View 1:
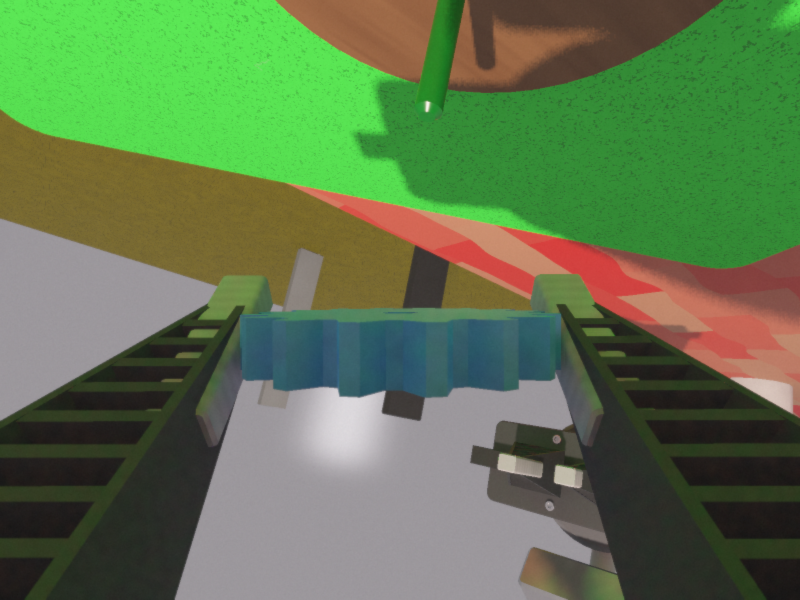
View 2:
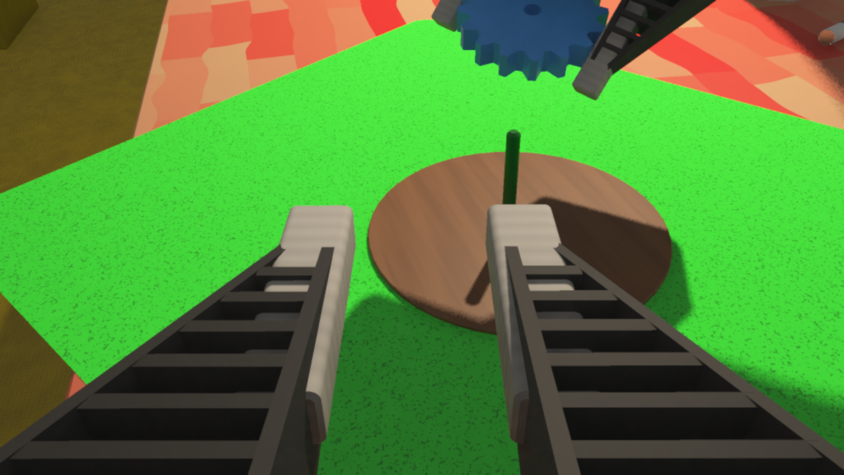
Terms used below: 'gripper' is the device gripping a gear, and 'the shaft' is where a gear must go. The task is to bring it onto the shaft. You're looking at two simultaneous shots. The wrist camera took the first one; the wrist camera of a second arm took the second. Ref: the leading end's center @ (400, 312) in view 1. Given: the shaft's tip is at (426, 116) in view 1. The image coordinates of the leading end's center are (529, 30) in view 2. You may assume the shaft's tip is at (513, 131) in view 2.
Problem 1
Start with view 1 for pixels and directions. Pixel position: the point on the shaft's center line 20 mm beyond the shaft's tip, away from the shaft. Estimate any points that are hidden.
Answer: (406, 215)

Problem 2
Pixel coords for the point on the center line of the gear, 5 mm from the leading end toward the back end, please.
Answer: (400, 343)

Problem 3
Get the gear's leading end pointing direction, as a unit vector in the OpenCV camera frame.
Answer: [0.00, -1.00, -0.01]

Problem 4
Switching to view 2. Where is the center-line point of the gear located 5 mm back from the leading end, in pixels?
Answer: (531, 17)

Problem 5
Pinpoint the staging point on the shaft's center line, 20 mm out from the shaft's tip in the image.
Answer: (517, 80)

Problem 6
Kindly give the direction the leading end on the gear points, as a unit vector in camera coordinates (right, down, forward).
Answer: [0.04, 0.56, 0.83]

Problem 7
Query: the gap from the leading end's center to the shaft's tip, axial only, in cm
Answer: 3.76 cm

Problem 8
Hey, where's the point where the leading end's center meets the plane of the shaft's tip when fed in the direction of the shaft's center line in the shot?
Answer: (522, 130)

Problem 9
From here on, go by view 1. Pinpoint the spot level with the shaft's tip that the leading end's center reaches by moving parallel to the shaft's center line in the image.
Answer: (440, 111)

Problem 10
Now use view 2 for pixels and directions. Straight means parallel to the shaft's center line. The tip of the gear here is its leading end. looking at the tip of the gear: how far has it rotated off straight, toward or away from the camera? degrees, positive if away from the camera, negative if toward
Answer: +18°

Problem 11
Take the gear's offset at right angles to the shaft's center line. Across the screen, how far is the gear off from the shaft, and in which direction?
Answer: 3.1 mm to the right

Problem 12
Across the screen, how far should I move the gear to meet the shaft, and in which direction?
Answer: 3.1 mm to the left

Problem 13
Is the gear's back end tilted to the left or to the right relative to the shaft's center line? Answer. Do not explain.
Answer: Right

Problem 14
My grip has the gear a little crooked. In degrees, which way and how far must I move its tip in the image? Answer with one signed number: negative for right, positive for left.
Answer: -2°

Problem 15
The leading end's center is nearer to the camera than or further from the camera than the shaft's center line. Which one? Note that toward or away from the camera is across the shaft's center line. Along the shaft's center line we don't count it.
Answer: Further

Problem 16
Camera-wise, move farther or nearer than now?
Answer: Nearer

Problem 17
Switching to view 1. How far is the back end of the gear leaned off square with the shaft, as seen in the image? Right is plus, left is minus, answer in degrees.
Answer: 12°

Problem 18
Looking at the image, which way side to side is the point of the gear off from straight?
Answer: Left

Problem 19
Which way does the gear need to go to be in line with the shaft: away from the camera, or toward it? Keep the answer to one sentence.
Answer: It needs to go away from the camera.

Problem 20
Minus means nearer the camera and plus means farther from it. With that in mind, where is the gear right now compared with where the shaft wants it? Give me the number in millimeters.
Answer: -2.3 mm

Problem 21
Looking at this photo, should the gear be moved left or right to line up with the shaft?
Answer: It should be moved left.

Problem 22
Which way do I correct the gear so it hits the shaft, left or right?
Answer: left
